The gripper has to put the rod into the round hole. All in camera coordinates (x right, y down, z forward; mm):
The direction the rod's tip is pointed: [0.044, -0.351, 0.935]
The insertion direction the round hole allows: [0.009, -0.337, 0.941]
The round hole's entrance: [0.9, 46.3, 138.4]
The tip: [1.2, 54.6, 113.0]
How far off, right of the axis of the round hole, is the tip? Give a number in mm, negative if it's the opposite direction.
1

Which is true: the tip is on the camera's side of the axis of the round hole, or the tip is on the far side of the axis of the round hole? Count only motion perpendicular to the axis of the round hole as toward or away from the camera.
camera's side

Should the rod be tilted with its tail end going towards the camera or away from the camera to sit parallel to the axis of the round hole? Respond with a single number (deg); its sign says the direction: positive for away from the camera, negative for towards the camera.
-0.8

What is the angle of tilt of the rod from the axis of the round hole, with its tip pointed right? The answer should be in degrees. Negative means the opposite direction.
2.0
